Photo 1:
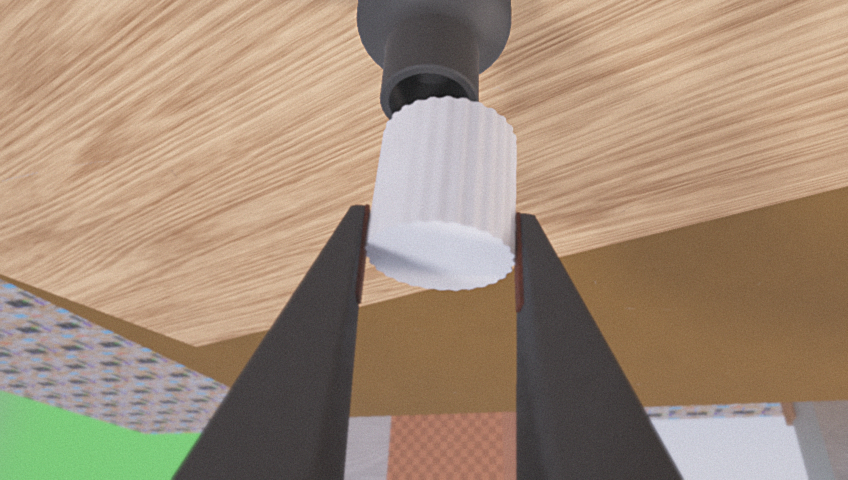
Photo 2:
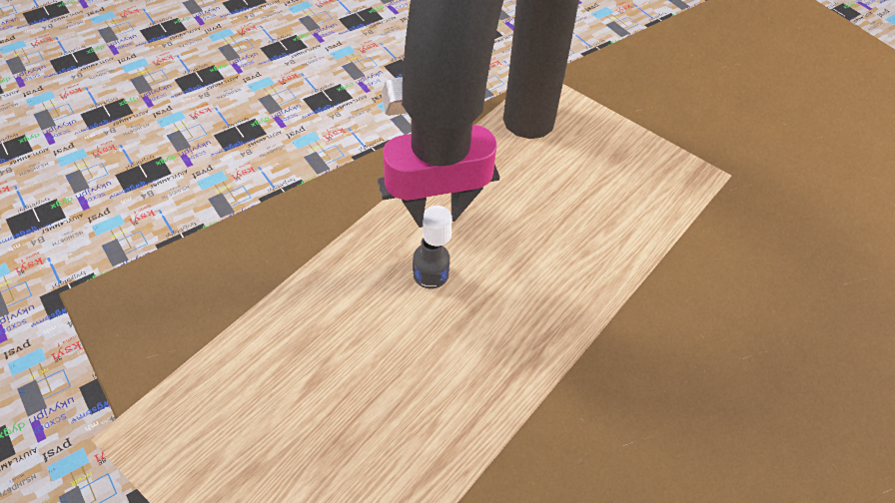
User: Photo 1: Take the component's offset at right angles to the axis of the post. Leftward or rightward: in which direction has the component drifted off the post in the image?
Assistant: Rightward
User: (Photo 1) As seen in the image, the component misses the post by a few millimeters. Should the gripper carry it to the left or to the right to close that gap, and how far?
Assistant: To the left, 4.7 mm
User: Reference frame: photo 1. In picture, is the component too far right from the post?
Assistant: Yes
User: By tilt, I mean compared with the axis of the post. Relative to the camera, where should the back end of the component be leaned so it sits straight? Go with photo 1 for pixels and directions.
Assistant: Toward the camera
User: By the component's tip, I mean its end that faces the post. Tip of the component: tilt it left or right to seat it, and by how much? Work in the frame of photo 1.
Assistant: Left by 2.5°
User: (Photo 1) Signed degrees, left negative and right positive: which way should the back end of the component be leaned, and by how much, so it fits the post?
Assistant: +2.5°
